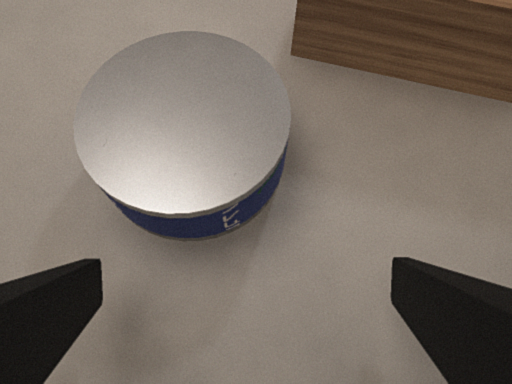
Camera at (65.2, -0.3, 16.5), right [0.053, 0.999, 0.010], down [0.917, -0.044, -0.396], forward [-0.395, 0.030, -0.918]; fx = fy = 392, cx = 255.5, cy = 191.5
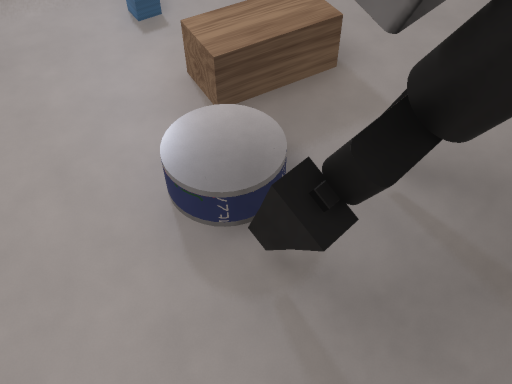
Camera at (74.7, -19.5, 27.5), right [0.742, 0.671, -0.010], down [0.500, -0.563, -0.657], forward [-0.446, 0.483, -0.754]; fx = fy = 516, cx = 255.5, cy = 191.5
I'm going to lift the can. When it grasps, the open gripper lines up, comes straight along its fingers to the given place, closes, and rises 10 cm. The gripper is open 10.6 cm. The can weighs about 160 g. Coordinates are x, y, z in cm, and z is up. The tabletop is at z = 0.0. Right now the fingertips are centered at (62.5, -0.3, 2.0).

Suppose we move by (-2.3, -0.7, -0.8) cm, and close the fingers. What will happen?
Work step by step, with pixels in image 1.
Open fingertips: (97, 226) and (357, 226)
Their height above the table: 1.2 cm
Way in: clear.
The fingers overlap it by 2.0 cm from their tips.
They only catch its edge, so the first finger pushes it aside.
Answer: A finger catches its edge, and pushes it aside.
